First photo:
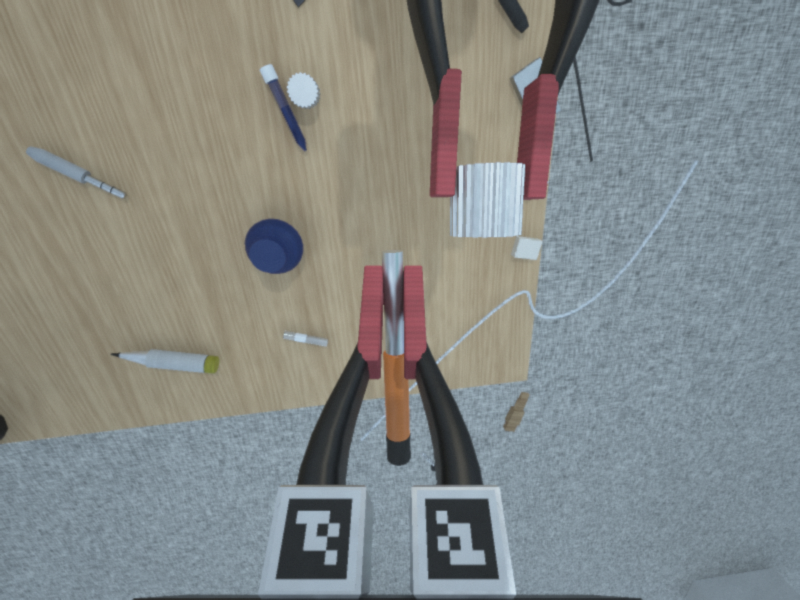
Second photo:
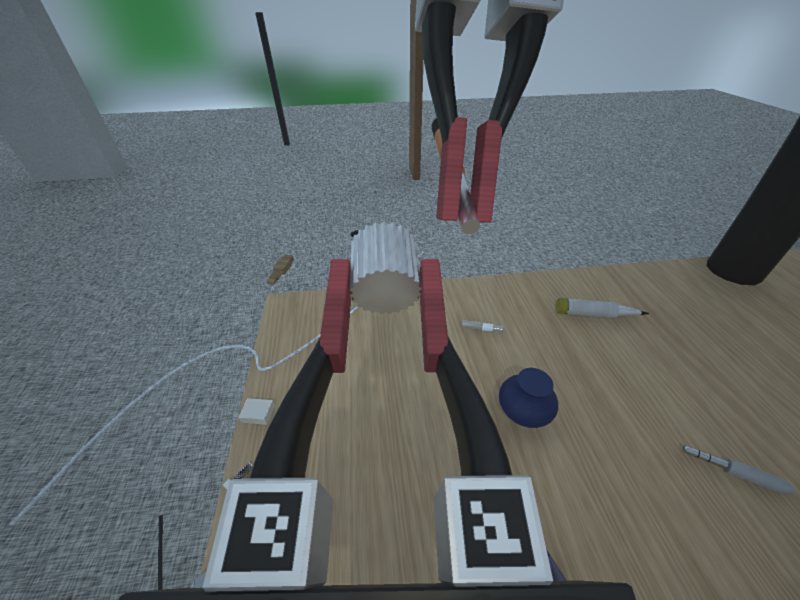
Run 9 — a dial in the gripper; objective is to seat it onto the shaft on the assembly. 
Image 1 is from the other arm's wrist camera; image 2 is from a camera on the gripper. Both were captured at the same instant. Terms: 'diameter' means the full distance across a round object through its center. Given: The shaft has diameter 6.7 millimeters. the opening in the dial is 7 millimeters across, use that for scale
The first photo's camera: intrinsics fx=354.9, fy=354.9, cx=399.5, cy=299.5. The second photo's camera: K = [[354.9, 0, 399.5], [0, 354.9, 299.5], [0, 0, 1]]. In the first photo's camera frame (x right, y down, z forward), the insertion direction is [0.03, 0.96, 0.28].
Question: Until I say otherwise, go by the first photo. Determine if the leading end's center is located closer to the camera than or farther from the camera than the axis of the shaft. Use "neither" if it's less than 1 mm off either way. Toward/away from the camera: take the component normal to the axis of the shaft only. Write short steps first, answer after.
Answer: The first photo: leading end at (484, 234), shaft at (392, 251)
The second photo: leading end at (383, 246), shaft at (470, 227)
Let g be the gap along the axis, d the offset away from the first photo's camera, and s the offset to the right in the first photo
s ≈ 29.6 mm
In the first photo it looks 4.5 mm out along the axis: 0.99 g + 0.14 d - 0.02 s = 4.5
In the second photo it looks -30.5 mm across the axis (right is positive): -0.55 d - 0.84 s = -30.5
Solving: g = 3.7 mm, d = 10.2 mm
So: Farther
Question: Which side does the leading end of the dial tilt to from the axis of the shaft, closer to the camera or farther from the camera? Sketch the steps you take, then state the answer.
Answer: If it were straight, the dial would be seen about 84° from end-on
It's seen about 86° from end-on
Its rear end leans 86 - 84 = 2° farther from the camera, so its leading end points closer to the camera
So: Closer
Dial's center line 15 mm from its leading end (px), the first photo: (486, 187)
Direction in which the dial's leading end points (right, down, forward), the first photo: [0.03, 0.97, 0.24]
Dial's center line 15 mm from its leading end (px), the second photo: (385, 279)
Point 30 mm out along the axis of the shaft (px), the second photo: (489, 291)
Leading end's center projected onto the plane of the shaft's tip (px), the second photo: (383, 240)
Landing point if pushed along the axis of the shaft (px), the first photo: (484, 245)
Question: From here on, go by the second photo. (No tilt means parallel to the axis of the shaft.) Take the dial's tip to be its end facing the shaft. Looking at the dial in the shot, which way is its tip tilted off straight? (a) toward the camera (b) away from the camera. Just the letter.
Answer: a
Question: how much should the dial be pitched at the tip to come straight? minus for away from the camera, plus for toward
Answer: -2°
